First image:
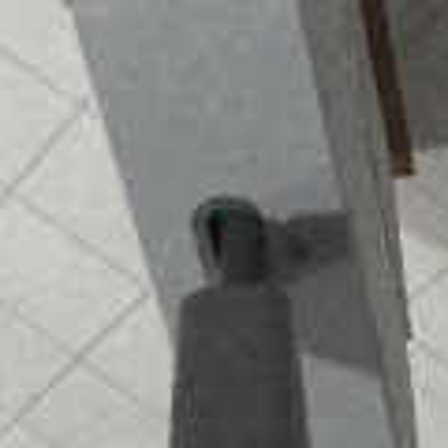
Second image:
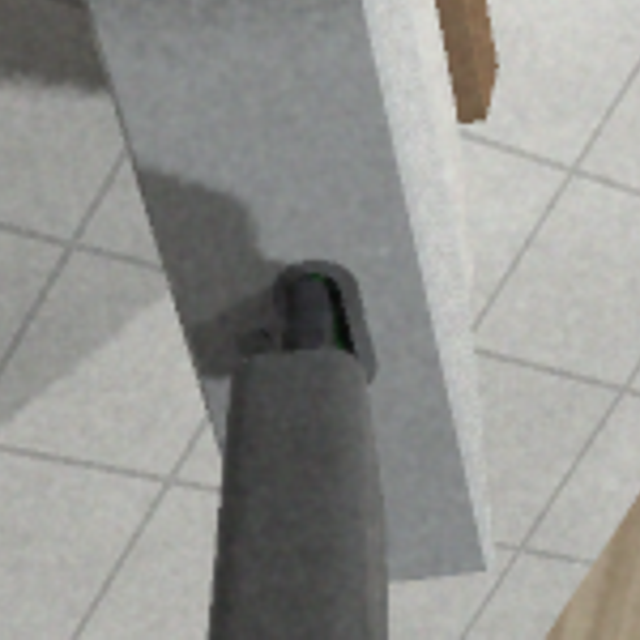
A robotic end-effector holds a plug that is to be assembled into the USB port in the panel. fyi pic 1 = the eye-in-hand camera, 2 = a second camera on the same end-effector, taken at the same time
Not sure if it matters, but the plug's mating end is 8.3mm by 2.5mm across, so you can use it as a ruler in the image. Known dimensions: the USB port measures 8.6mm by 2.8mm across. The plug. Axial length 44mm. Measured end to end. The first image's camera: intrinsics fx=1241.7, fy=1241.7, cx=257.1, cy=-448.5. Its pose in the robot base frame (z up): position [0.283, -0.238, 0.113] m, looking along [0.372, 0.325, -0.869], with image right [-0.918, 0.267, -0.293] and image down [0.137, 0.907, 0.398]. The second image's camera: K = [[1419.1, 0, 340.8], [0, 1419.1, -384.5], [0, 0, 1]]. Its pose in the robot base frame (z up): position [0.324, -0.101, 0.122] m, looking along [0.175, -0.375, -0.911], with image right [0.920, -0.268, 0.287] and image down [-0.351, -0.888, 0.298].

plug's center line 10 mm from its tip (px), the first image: [243, 406]
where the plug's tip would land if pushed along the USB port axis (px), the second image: [312, 327]
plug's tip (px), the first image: [245, 257]
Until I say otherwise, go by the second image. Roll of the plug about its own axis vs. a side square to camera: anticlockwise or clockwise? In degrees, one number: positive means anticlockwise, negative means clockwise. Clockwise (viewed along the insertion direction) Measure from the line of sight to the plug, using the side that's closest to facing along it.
+8
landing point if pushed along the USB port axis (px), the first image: [245, 255]
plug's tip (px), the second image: [312, 329]
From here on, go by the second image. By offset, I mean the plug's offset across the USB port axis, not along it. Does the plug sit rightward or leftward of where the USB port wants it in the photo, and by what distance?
Leftward, 0.7 mm
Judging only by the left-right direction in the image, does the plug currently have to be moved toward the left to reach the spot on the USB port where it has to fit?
No
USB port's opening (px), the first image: [235, 254]
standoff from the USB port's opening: 0.1 mm
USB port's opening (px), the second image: [325, 329]
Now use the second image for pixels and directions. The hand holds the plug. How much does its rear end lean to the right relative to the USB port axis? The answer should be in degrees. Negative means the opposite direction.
0
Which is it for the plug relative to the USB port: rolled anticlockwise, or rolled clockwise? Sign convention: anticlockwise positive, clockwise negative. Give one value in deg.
-4
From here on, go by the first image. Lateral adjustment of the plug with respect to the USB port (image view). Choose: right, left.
Left
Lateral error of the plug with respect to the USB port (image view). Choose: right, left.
Right
